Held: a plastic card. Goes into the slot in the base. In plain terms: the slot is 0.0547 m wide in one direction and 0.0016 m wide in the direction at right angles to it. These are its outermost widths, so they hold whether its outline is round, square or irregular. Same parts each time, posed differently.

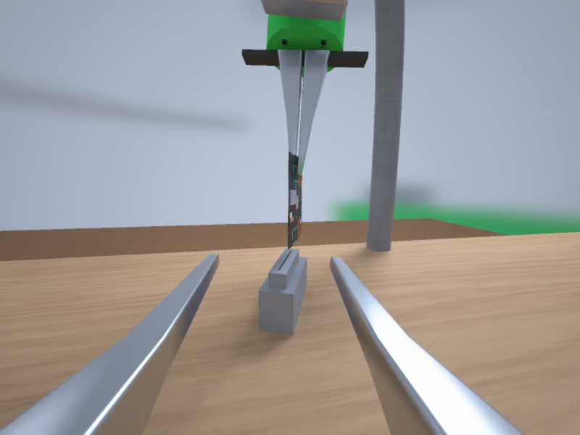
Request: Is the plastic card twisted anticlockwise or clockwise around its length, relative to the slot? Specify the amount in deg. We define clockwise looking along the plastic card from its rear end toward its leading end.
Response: Clockwise, 4°
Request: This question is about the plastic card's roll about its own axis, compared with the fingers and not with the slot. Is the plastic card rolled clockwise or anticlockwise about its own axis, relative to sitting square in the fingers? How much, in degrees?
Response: Clockwise, 10°
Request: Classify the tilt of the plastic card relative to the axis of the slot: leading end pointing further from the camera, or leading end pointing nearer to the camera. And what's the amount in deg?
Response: Nearer, 2°
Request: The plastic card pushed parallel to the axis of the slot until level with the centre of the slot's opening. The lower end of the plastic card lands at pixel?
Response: (295, 255)

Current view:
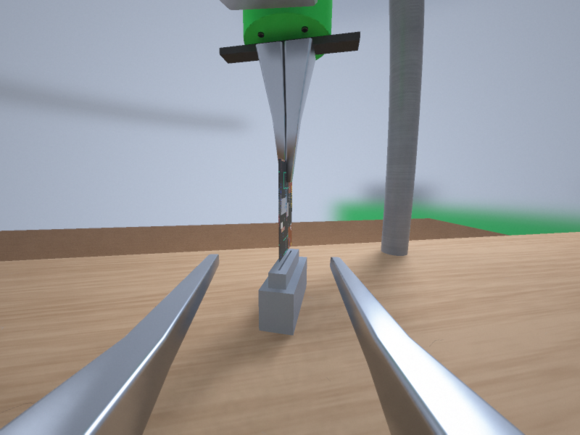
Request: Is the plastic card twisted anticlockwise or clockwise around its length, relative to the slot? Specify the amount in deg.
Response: 0°
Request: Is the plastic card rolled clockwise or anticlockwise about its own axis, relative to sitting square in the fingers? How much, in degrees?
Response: 0°
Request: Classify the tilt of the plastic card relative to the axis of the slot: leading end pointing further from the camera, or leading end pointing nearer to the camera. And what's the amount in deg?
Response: 0°
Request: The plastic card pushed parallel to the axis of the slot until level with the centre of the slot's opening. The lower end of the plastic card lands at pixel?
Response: (285, 259)

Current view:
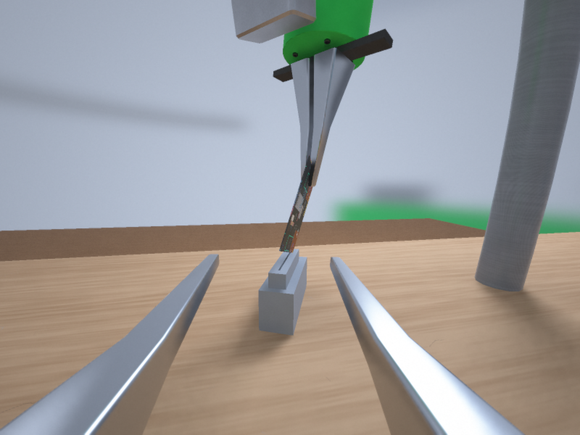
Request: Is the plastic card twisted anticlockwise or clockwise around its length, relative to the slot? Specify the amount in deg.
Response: Clockwise, 4°
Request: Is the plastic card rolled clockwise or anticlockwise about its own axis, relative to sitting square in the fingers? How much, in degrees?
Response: Anticlockwise, 28°
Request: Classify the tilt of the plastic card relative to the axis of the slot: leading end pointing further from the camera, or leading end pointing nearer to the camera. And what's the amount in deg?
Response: Nearer, 16°
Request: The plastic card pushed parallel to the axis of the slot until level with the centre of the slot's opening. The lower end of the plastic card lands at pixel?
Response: (286, 261)

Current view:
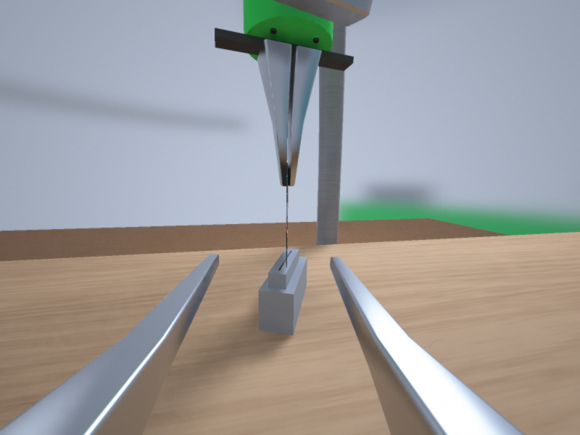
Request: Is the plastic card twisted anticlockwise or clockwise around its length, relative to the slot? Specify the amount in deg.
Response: Anticlockwise, 11°
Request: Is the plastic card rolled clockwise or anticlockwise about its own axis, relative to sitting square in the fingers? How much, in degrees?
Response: Clockwise, 18°
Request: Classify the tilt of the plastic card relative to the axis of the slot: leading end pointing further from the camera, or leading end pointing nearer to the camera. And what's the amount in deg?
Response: 0°
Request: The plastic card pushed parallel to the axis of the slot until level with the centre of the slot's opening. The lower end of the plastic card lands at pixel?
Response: (286, 260)

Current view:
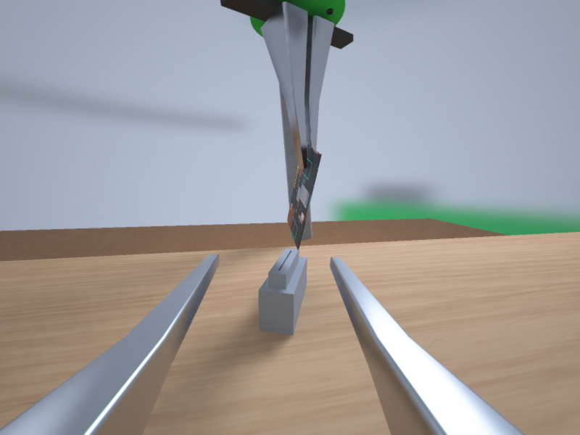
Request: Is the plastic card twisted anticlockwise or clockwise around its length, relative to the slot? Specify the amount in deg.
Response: Anticlockwise, 24°
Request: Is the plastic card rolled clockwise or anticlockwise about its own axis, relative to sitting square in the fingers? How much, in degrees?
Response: Clockwise, 25°
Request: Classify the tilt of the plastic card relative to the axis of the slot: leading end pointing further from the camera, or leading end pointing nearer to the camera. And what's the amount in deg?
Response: Further, 18°
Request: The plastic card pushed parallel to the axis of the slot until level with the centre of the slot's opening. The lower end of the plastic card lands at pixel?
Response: (291, 255)

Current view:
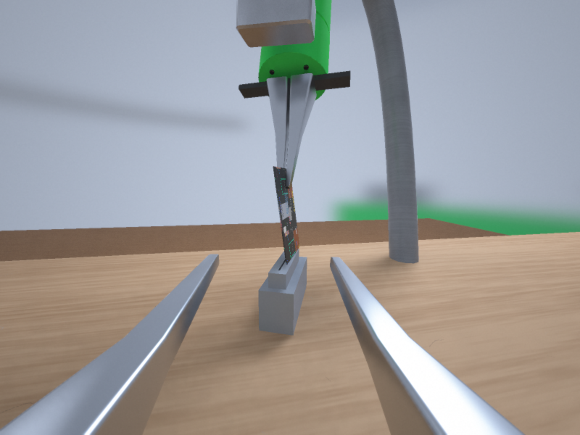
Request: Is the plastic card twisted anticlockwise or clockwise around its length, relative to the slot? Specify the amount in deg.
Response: Clockwise, 3°
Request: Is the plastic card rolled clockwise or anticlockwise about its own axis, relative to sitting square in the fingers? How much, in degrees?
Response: 0°
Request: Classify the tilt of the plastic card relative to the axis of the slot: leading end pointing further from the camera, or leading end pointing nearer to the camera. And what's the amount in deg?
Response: Nearer, 2°
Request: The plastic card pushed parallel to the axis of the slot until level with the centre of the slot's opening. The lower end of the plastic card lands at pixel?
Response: (293, 257)

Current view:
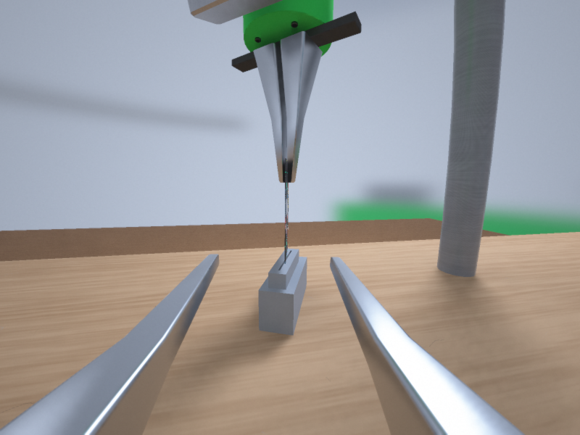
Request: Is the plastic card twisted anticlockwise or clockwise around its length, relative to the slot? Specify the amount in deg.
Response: Anticlockwise, 10°
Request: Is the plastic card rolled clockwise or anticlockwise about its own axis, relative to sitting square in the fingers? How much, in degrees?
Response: Anticlockwise, 30°
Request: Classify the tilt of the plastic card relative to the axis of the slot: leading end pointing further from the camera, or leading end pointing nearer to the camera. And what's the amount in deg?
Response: 0°
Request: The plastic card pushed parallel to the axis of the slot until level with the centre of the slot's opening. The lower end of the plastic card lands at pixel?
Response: (286, 260)

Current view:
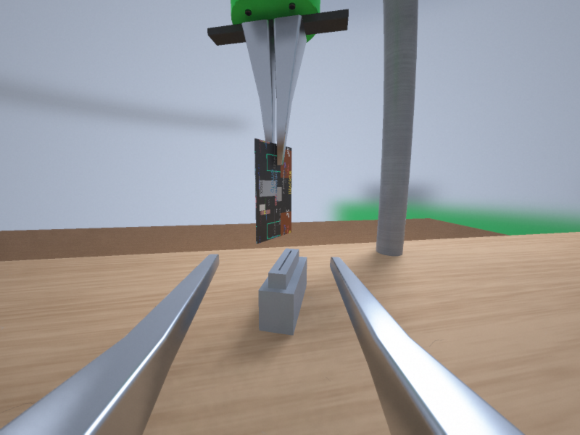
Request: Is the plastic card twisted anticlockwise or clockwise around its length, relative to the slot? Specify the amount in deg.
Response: Clockwise, 21°
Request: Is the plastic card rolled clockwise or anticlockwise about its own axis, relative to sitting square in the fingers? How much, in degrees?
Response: Clockwise, 21°
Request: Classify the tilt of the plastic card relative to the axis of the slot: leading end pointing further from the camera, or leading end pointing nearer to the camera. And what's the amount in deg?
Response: Nearer, 1°
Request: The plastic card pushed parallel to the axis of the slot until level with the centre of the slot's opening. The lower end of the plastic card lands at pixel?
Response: (275, 259)
